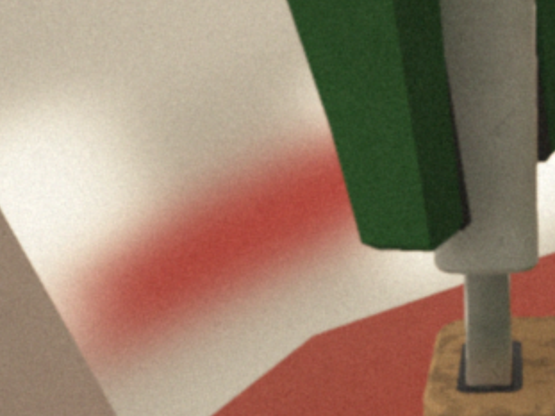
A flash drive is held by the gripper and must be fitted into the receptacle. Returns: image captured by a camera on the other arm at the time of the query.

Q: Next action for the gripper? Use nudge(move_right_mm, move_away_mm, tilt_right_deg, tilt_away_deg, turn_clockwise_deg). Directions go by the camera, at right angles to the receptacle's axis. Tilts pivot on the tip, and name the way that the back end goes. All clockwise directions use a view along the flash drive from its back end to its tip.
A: nudge(0.0, 0.0, 0, 0, 0)
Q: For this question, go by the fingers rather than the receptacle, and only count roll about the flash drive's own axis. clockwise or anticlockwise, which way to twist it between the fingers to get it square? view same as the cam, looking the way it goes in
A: clockwise
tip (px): (491, 363)
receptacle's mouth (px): (490, 365)
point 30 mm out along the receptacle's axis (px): (483, 80)
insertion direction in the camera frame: [0.02, 0.98, 0.18]
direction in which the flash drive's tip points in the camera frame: [0.02, 0.98, 0.18]
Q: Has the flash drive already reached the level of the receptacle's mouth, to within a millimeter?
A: yes
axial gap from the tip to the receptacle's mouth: 0.2 mm
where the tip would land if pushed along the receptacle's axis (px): (491, 365)
